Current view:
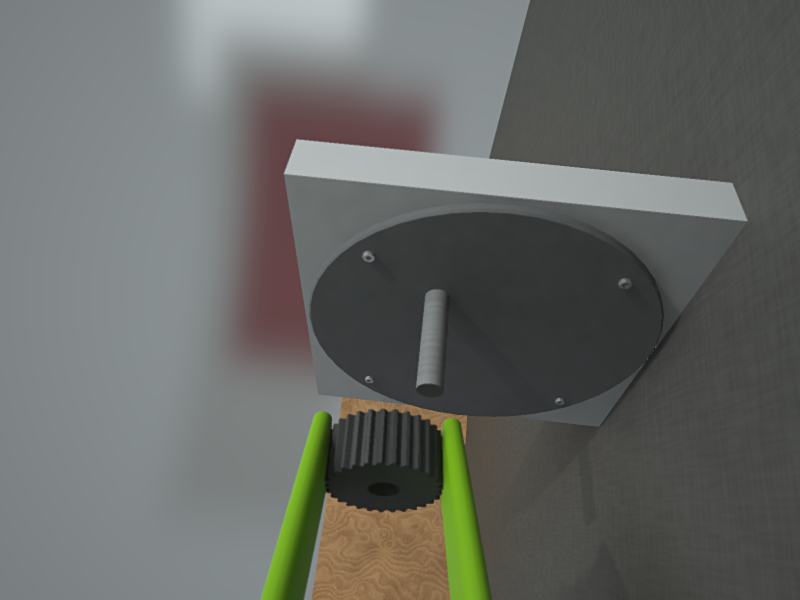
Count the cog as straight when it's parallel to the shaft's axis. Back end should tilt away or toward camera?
away
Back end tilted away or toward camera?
toward
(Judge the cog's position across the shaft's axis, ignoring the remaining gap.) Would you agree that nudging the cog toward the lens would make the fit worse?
No
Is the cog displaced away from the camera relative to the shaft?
Yes
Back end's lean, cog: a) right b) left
a
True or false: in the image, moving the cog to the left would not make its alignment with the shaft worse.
False
